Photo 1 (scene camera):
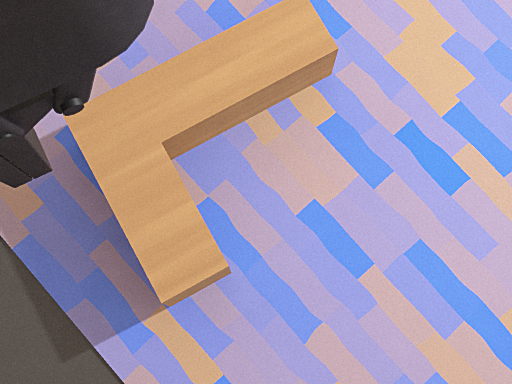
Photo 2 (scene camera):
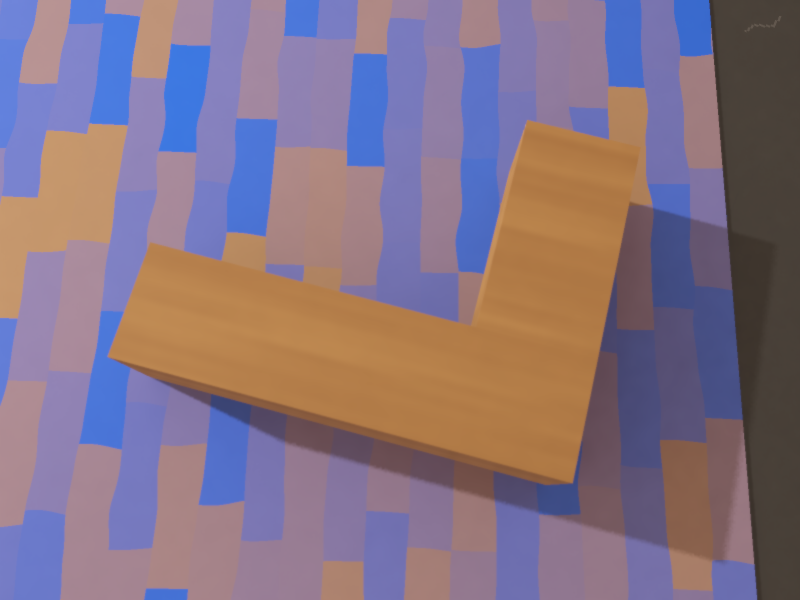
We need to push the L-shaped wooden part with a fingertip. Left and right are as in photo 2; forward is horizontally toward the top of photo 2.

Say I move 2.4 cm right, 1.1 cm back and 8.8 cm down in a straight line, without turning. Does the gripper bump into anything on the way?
No
